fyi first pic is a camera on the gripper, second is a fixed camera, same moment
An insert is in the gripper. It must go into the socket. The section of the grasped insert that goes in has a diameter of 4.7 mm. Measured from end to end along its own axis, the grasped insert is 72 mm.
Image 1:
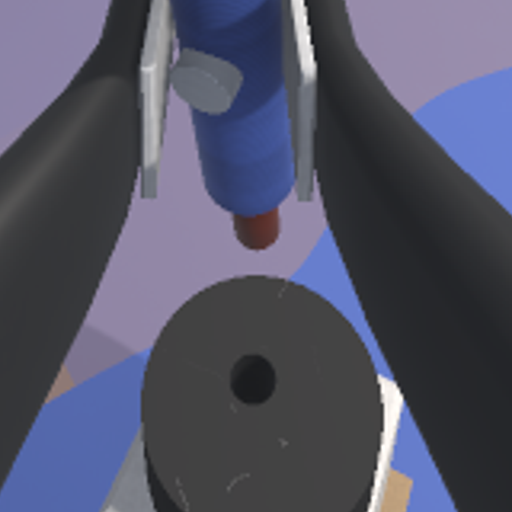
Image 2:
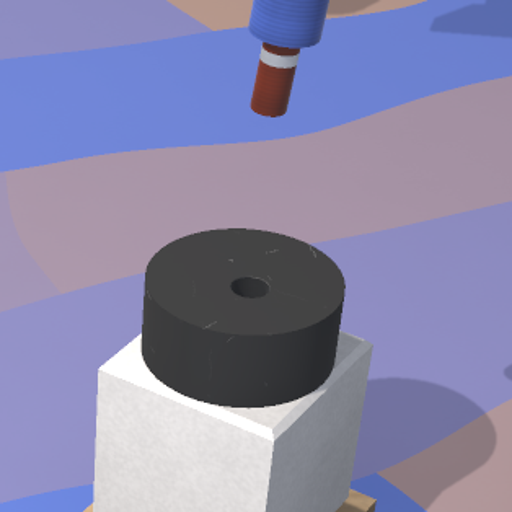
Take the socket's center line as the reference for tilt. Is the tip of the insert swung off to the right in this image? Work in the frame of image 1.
Yes.

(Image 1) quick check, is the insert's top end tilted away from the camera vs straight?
no

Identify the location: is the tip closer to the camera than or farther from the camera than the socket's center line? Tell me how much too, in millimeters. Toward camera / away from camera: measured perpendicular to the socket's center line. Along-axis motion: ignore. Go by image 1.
1 mm farther

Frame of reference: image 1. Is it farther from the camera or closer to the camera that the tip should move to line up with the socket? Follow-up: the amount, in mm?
1 mm closer
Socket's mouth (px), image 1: (252, 378)
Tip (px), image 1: (257, 228)
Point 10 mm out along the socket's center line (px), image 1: (254, 331)
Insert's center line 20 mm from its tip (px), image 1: (240, 104)
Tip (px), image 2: (268, 109)
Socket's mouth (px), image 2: (250, 287)
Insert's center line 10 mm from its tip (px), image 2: (284, 33)
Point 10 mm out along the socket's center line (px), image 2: (257, 223)
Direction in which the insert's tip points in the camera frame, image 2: [-0.09, 0.78, 0.62]
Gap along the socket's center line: 27 mm
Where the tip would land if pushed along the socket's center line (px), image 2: (249, 291)
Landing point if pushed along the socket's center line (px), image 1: (252, 367)

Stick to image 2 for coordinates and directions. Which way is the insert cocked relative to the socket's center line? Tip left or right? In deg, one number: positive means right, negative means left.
-6

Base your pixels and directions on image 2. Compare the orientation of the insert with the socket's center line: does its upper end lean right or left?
Right
